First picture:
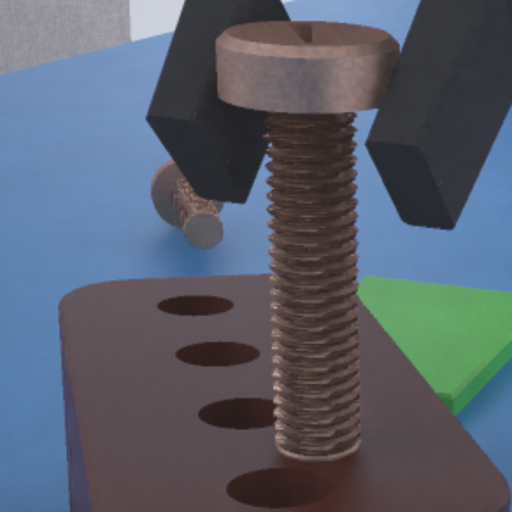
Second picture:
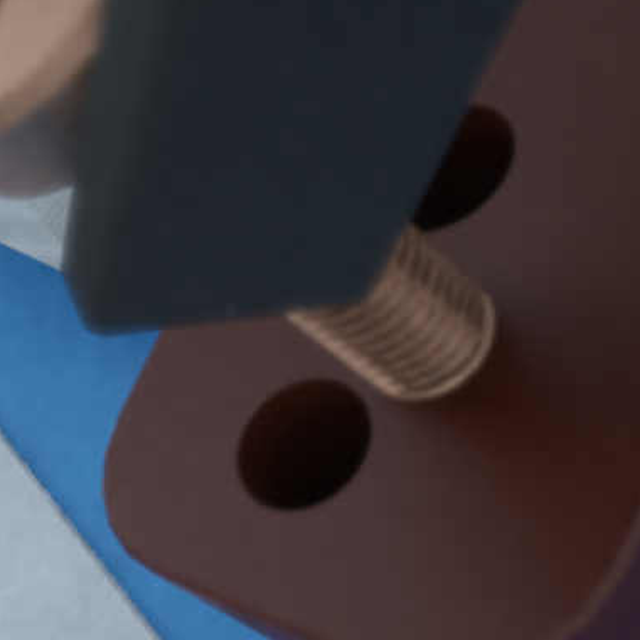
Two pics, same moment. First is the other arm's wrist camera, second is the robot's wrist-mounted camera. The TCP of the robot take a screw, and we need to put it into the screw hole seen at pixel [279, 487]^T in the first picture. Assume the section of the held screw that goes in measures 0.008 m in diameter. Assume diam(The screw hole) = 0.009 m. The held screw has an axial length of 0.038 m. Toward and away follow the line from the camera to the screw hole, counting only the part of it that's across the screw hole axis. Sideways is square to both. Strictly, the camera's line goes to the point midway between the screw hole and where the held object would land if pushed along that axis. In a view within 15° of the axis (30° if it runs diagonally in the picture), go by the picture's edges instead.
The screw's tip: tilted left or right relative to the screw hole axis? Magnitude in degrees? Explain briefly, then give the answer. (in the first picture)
Tip at (318, 446)
30 mm back along its center line: (310, 127)
If it were straight, that would be at (317, 124)
The difference has a component of 7.3 px left
At about 11.84 px/mm, that's 7.3 / 11.84 = 0.6 mm
Its tail end leans asin(0.6 / 30) = 1° that way, so its tip points right
Final answer: 1° right

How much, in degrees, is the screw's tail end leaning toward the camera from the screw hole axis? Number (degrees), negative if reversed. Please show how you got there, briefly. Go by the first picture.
Tip at (318, 446)
30 mm back along its center line: (310, 127)
If it were straight, that would be at (317, 124)
The difference has a component of 2.7 px toward the camera
At about 1.97 px/mm, that's 2.7 / 1.97 = 1.4 mm
Its tail end leans asin(1.4 / 30) = 3° that way, so its tip points away from the camera
Final answer: 3

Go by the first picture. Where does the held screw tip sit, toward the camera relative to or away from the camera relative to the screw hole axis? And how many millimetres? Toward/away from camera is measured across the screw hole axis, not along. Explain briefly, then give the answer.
The first picture: tip at (318, 446), screw hole at (279, 487)
The second picture: tip at (429, 340), screw hole at (301, 444)
Let g be the gap along the axis, d the offset away from the first picture's camera, and s the offset to the right in the first picture
s ≈ 3.5 mm
In the first picture it looks 3.7 mm out along the axis: 0.92 g + 0.39 d - 0.01 s = 3.7
In the second picture it looks -9.2 mm across the axis (down is positive): -0.99 d - 0.14 s = -9.2
Solving: g = 0.3 mm, d = 8.8 mm
Final answer: 8.8 mm away

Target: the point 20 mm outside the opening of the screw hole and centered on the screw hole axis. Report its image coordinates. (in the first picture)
(277, 265)

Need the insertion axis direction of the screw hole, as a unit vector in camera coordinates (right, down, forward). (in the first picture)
[-0.06, 0.95, 0.32]

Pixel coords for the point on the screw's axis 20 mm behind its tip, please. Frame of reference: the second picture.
(244, 179)

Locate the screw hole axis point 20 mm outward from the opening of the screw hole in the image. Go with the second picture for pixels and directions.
(118, 299)

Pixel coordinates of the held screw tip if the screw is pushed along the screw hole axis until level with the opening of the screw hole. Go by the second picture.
(431, 343)

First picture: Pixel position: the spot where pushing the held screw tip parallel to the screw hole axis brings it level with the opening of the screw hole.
(318, 449)
